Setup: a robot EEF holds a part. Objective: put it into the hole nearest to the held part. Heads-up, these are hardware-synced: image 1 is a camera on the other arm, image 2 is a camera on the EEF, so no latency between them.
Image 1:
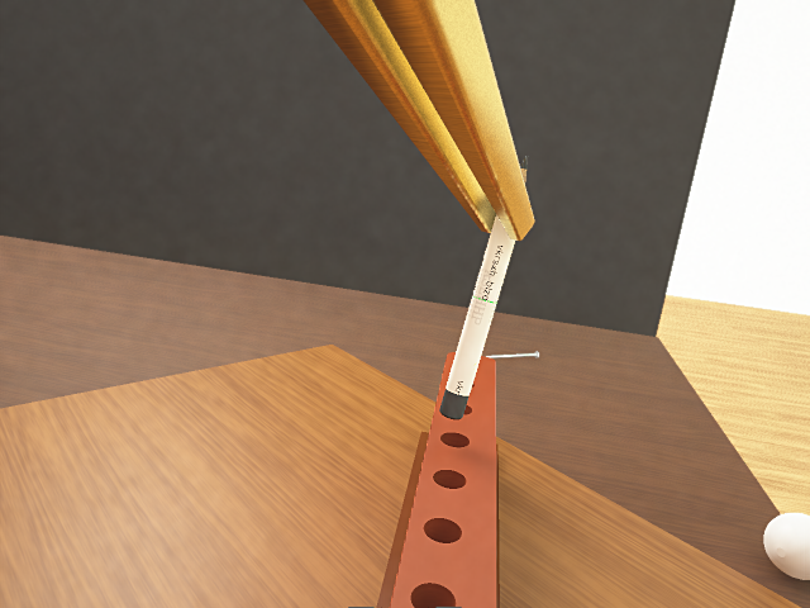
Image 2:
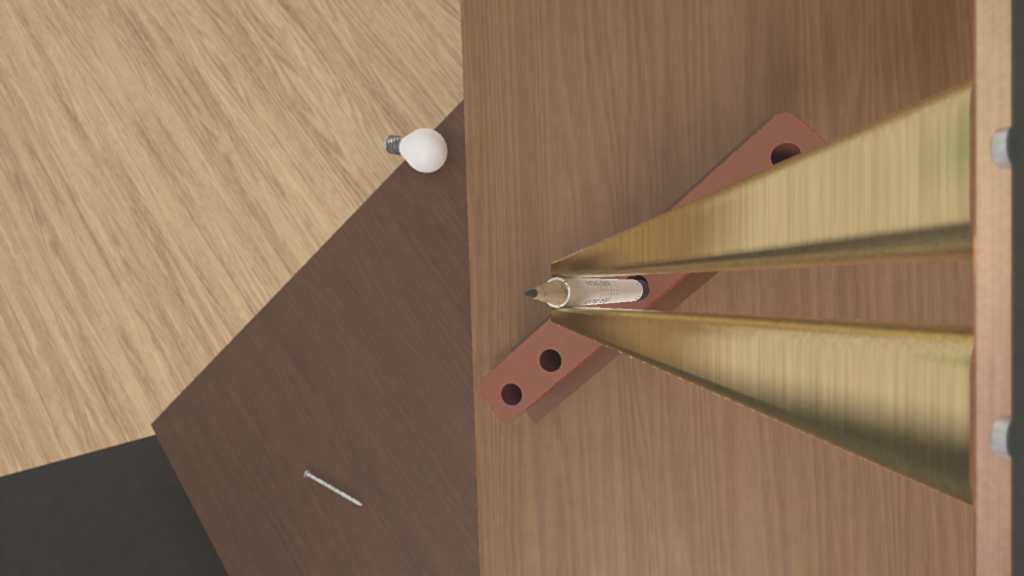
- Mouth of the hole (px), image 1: (455, 439)
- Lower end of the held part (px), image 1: (450, 415)
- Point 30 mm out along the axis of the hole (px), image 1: (464, 375)
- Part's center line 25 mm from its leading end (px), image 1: (466, 360)
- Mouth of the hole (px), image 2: (635, 286)
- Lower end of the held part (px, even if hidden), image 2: (639, 290)
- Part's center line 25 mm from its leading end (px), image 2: (622, 290)
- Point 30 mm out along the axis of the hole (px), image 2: (629, 286)
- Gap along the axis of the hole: 11.3 mm
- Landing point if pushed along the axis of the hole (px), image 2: (641, 290)
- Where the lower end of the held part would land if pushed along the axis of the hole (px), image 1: (447, 439)
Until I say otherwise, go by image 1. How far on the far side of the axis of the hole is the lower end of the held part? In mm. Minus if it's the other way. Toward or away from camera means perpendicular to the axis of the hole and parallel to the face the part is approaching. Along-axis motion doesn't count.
-0.9
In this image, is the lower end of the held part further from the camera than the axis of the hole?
No
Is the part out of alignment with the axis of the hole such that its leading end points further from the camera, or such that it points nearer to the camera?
Nearer
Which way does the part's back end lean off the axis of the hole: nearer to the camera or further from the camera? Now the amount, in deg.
10° further
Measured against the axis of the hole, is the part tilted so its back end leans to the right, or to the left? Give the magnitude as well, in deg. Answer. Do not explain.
8° right
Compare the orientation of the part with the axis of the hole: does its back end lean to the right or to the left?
Right
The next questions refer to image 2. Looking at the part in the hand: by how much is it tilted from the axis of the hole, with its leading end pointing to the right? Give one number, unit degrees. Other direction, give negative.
13
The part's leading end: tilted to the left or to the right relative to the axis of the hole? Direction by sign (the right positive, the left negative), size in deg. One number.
13
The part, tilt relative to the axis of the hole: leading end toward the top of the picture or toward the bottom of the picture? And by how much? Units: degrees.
0°
